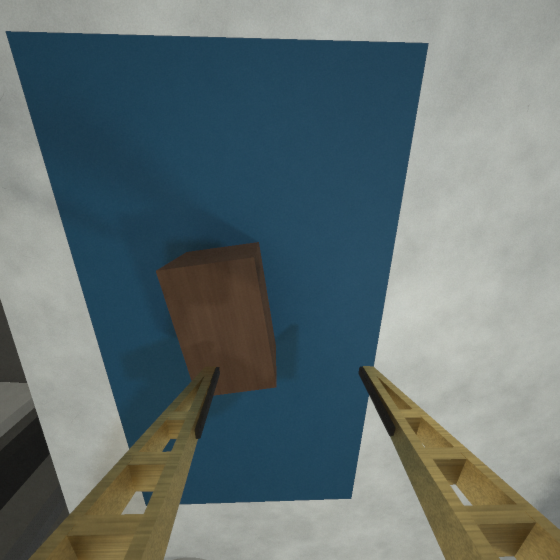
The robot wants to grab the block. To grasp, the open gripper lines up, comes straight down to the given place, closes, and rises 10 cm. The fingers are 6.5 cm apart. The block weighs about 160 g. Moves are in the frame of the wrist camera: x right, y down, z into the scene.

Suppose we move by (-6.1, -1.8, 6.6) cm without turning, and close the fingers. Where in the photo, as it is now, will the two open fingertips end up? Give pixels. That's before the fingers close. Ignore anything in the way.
(161, 312) and (249, 312)

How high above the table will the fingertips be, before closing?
2.0 cm

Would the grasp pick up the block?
No

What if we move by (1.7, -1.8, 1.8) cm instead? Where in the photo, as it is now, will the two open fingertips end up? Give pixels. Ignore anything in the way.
(259, 324) and (378, 325)

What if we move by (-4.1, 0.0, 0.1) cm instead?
(131, 369) and (270, 369)
